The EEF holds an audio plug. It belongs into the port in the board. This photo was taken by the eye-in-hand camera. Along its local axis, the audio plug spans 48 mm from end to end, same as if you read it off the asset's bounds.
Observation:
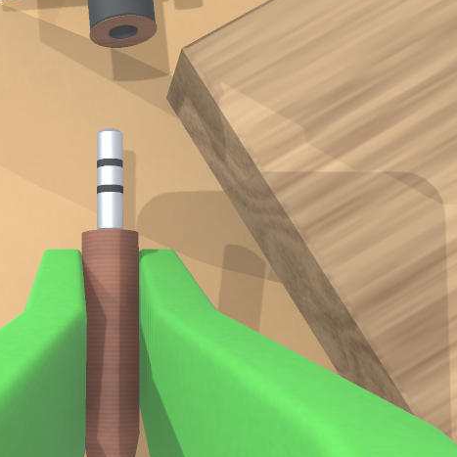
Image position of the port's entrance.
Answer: [123, 32]
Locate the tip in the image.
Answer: [109, 130]
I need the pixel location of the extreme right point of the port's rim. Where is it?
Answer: [138, 30]
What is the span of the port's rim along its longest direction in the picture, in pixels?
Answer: 31 px
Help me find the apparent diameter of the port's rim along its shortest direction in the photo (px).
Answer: 14 px
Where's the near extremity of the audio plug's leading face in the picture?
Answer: [109, 128]
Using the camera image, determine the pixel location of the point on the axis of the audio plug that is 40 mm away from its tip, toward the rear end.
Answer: [110, 427]
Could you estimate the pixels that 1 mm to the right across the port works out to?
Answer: 7.8
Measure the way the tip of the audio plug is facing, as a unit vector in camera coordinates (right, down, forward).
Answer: [0.00, -1.00, 0.06]
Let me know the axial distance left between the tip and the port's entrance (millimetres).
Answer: 10.6 mm
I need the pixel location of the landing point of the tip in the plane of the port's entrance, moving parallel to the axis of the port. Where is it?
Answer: [103, 57]
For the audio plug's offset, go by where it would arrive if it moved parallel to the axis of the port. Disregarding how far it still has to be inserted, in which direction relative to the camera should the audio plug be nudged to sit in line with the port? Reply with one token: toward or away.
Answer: toward
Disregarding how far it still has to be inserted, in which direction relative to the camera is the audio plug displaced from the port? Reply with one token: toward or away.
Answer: away
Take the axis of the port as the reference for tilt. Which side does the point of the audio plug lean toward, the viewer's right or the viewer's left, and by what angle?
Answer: The viewer's right, 5°
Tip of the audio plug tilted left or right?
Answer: Right
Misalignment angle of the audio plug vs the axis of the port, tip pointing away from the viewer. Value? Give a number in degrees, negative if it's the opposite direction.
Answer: -5
